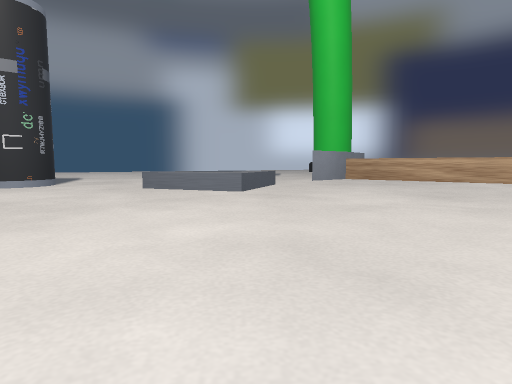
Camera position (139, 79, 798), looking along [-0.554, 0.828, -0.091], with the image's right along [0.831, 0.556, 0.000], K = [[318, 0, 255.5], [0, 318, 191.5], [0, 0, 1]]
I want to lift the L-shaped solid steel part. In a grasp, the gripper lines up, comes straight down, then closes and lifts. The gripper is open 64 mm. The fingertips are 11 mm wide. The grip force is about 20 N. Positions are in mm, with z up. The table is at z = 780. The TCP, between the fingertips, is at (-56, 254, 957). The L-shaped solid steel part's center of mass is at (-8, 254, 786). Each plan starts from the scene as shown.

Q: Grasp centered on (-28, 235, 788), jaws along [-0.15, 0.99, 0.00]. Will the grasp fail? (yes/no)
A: no

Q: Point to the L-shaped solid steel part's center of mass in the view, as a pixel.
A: (220, 179)

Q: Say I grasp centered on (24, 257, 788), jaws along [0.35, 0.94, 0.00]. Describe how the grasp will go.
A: A finger catches its edge, and pushes it aside.

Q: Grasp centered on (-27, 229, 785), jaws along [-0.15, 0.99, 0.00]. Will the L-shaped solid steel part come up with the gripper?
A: Yes.

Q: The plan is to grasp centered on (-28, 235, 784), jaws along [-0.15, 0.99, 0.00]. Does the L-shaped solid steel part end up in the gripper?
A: Yes

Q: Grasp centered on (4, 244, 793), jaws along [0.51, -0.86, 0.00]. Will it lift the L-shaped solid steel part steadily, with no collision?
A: No

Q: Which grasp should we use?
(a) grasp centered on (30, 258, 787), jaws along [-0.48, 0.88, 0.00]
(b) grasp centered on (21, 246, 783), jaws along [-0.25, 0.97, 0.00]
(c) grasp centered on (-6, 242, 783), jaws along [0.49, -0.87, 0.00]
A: (c)

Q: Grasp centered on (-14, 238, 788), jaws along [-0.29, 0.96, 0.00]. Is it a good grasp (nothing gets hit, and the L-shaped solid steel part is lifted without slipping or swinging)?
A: Yes

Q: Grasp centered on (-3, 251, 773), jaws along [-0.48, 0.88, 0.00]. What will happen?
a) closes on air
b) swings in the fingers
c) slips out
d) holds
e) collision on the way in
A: e
